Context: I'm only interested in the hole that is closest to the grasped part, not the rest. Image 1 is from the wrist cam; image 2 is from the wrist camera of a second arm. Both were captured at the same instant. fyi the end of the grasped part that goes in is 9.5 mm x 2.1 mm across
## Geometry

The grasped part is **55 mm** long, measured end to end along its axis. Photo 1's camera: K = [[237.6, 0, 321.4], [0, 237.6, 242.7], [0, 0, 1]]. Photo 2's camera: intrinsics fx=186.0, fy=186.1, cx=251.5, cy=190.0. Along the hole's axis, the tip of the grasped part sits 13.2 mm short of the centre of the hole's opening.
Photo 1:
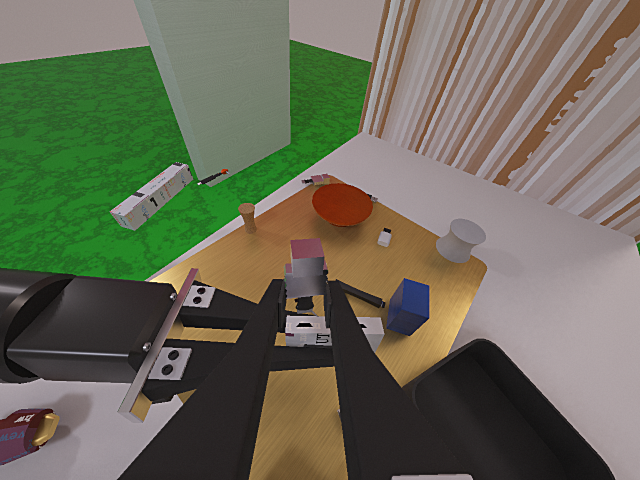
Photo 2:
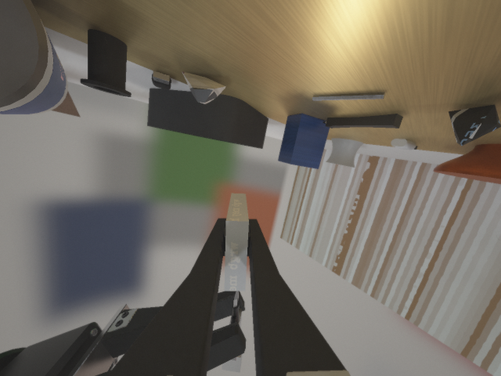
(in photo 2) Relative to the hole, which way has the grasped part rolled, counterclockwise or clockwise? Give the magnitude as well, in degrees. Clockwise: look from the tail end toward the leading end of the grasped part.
counterclockwise, 9 degrees
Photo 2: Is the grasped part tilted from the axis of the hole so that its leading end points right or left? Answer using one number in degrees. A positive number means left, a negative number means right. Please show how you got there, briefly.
Leading end at (236, 294)
50 mm back along its center line: (233, 354)
If it were straight, that would be at (234, 354)
The difference has a component of 0.9 px left
At about 1.39 px/mm, that's 0.9 / 1.39 = 0.6 mm
Its tail end leans asin(0.6 / 50) = 1° that way, so its leading end points right
Answer: -1
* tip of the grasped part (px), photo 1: (304, 311)
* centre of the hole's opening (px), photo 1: (304, 324)
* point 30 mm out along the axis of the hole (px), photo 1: (305, 298)
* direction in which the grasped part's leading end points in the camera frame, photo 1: [-0.07, 0.73, 0.68]
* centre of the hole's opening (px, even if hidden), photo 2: (234, 277)
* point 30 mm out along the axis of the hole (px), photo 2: (233, 315)
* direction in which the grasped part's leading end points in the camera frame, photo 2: [0.07, -0.98, -0.21]
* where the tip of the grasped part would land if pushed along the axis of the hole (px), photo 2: (237, 277)
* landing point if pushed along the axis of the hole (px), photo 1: (304, 322)
